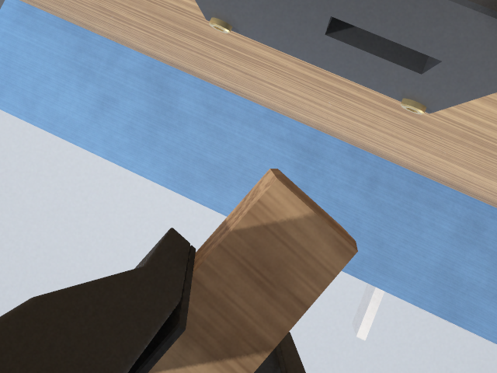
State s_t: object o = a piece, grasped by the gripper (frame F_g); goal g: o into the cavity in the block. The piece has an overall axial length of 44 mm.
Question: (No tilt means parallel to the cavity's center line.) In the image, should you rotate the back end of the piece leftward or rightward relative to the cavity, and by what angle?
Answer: Rightward, 18°

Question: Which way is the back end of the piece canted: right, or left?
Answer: It's canted left.
